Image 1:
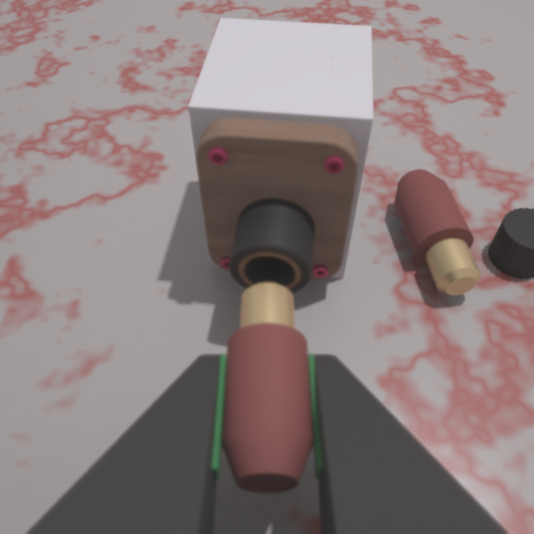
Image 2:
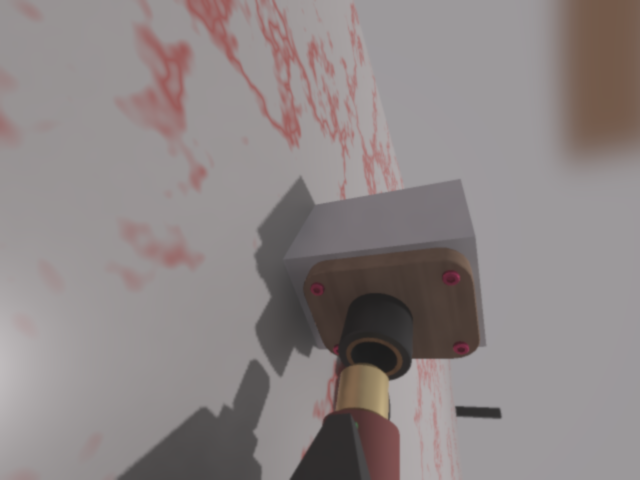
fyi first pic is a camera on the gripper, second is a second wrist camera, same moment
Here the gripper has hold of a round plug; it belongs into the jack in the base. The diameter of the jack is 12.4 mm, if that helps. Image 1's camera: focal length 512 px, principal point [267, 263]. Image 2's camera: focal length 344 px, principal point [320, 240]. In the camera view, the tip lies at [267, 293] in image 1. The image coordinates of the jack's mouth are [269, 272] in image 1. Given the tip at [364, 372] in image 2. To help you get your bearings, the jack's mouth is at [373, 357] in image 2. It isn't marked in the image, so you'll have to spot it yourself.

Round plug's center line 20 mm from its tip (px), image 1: [267, 370]
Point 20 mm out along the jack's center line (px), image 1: [258, 347]
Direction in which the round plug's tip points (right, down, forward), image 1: [0.00, -0.76, 0.65]
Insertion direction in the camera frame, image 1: [0.12, -0.77, 0.62]
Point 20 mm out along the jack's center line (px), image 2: [363, 431]
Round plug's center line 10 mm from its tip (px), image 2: [361, 411]
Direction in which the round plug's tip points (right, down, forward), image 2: [0.17, -0.60, 0.78]
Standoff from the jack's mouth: 5 mm
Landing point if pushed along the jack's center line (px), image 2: [367, 357]
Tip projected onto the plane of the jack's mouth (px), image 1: [269, 277]
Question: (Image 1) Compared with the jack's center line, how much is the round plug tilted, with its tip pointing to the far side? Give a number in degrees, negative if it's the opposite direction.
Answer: +3
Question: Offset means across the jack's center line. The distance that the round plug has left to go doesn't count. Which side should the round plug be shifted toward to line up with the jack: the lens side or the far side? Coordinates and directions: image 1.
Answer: the lens side
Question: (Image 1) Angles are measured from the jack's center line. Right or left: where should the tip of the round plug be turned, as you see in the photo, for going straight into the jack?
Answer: right
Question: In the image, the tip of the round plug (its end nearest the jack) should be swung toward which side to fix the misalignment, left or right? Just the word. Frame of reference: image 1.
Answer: right
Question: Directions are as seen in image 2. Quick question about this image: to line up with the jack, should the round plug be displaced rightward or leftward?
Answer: It should be displaced rightward.
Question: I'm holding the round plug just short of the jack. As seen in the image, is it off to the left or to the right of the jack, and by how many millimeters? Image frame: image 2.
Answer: To the left, 2 mm
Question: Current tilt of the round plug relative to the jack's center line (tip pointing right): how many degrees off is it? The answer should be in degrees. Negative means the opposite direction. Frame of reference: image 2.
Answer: -4
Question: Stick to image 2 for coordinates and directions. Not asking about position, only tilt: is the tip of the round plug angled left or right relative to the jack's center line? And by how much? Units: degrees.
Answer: Left, 4°
